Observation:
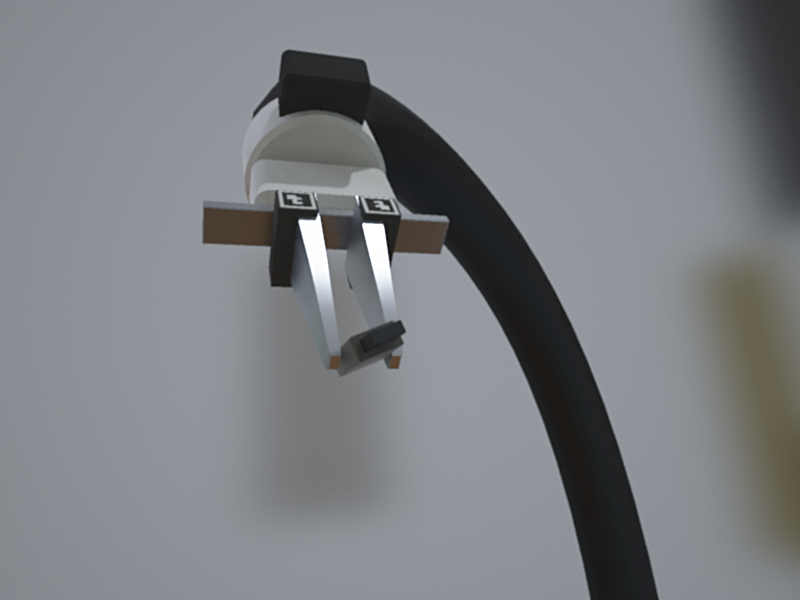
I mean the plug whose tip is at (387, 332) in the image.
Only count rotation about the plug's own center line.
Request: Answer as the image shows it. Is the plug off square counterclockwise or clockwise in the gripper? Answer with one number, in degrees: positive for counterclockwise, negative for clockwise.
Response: 21.8
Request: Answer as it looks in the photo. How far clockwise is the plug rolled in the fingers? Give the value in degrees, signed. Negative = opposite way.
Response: -21.8
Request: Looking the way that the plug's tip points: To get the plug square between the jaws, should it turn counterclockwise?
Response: Yes
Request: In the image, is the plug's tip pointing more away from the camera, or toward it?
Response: Toward
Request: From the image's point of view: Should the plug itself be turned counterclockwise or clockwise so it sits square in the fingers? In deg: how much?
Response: Clockwise, 21.8°
